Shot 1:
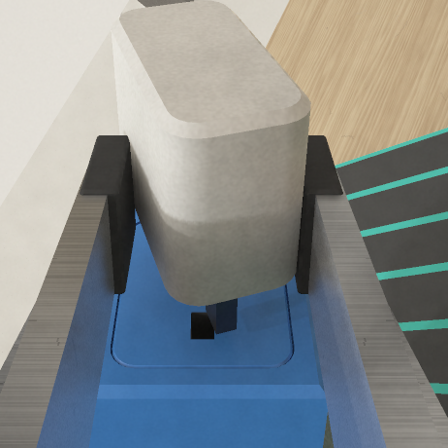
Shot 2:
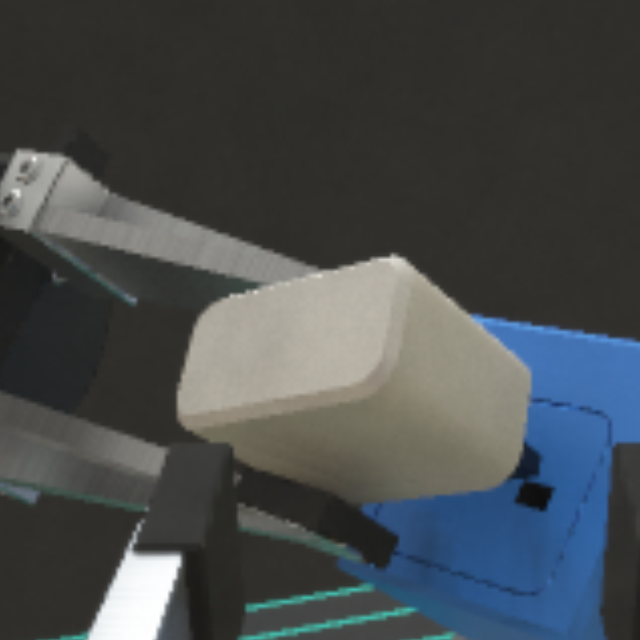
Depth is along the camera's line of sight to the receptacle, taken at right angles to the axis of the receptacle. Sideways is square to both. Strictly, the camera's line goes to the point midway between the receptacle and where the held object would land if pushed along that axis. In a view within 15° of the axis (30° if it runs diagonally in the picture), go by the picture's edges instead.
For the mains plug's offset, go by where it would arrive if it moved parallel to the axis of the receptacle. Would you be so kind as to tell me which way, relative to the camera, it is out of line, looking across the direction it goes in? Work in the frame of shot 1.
Toward the camera
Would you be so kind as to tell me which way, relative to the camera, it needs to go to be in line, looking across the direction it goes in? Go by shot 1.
Away from the camera
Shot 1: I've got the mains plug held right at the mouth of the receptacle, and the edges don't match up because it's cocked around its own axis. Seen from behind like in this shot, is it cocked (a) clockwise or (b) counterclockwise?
b
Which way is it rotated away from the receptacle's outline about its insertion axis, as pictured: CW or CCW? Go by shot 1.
CCW
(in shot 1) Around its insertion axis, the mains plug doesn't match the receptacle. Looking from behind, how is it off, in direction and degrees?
Counter-clockwise by 18.3°
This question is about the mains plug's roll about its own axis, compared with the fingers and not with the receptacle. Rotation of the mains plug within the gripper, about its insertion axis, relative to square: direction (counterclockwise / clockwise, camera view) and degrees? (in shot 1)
counterclockwise, 18.3°
